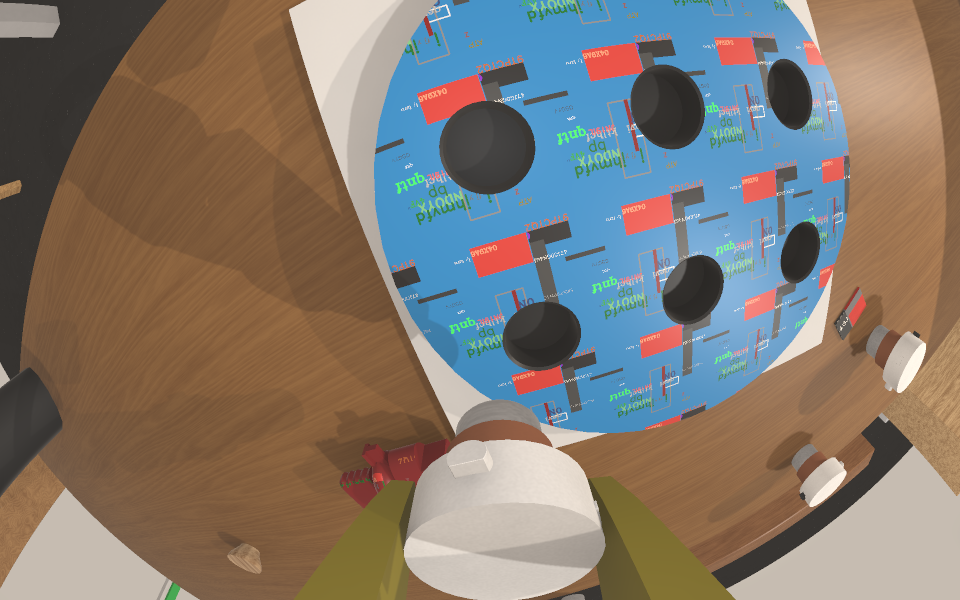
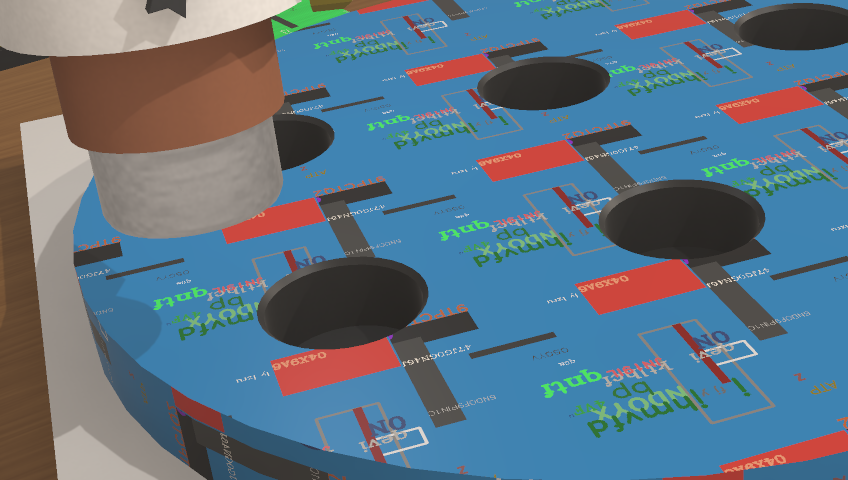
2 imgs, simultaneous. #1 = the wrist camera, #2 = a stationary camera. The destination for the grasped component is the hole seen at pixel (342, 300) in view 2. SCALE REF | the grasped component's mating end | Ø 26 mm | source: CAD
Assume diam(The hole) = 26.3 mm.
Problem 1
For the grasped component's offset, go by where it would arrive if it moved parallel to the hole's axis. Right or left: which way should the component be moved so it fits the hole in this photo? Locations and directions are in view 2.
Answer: right
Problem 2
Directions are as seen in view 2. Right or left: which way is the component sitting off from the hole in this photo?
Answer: left
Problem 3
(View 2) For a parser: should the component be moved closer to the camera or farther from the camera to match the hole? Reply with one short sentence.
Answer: It should be moved farther from the camera.
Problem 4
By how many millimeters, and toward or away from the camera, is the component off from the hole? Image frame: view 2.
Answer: 13 mm toward the camera.
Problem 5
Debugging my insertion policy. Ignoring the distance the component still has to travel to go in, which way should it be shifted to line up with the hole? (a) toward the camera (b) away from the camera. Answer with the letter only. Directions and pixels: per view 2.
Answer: b
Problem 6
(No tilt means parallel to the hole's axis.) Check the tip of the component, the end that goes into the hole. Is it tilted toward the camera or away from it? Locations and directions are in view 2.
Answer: Toward the camera
